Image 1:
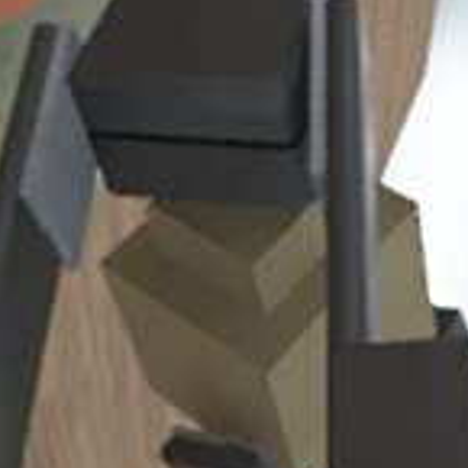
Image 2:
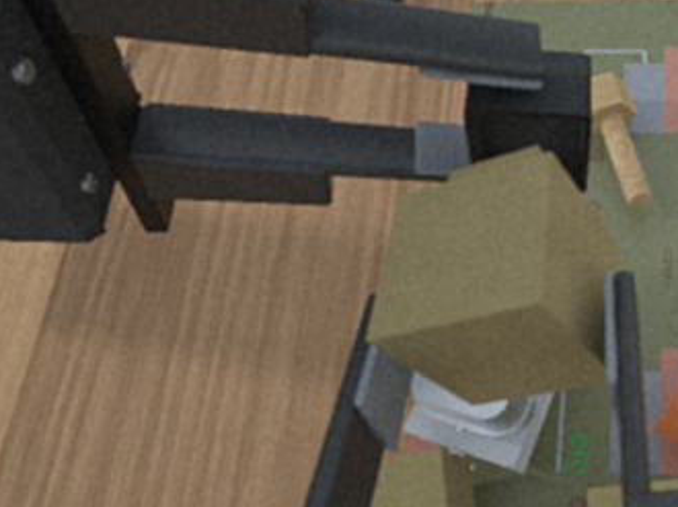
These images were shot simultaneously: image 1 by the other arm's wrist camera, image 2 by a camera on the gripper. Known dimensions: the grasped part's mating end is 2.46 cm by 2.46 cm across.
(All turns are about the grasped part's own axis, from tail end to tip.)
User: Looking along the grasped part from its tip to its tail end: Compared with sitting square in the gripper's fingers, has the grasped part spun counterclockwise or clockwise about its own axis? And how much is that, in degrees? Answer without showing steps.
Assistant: 17° clockwise

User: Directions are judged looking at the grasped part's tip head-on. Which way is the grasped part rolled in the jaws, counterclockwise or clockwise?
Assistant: clockwise

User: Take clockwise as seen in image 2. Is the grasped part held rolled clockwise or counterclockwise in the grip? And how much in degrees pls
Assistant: 17° counterclockwise

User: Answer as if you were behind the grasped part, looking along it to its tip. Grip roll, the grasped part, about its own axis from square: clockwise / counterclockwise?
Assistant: counterclockwise
